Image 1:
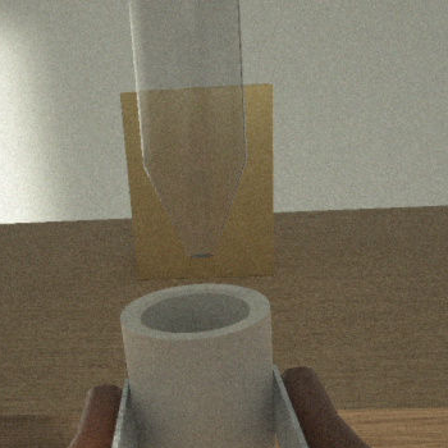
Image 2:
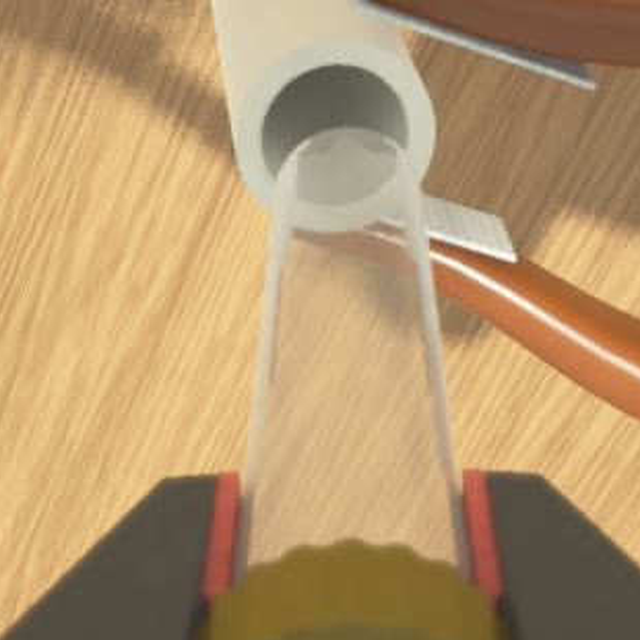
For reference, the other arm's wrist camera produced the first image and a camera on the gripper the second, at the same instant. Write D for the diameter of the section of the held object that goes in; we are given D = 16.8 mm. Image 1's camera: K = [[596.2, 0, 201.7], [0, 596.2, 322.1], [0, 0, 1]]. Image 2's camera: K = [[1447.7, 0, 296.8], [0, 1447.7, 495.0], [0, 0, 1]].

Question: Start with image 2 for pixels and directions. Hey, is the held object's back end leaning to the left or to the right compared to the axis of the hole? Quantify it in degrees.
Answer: 6 deg left
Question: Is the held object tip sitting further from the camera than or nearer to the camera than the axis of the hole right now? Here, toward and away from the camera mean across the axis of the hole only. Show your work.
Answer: Image 2: tip at [347, 154], hole at [335, 139]
Image 1: tip at [201, 255], hole at [194, 308]
Let g be the gap along the axis, d the offset away from image 2's camera, and s the offset to the right in image 2
s ≈ 0.9 mm
In image 2 it looks 2.1 mm out along the axis: 0.4 g + 0.92 d - 0.01 s = 2.1
In image 1 it looks 8.7 mm out along the axis: 0.93 g - 0.22 d - 0.29 s = 8.7
Solving: g = 9.2 mm, d = -1.7 mm
Answer: Nearer
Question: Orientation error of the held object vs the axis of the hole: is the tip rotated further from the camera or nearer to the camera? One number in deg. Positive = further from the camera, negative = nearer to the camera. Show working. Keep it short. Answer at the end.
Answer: If it were straight, the held object would be seen about 24° from end-on
It's seen about 19° from end-on
Its back end leans 24 - 19 = 5° nearer to the camera, so its tip points further from the camera
Answer: 5
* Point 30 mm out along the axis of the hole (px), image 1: [178, 127]
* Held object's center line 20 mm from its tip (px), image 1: [192, 131]
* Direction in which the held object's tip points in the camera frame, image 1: [0.07, 0.97, 0.25]
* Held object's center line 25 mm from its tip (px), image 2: [348, 232]
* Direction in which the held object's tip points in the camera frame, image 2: [0.03, -0.54, 0.84]
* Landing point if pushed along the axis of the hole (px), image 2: [338, 125]
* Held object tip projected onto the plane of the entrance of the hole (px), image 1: [205, 307]
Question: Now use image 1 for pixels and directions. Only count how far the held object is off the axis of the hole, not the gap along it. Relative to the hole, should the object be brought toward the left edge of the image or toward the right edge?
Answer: It should be brought toward the left edge.
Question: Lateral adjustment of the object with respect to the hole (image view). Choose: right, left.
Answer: Left
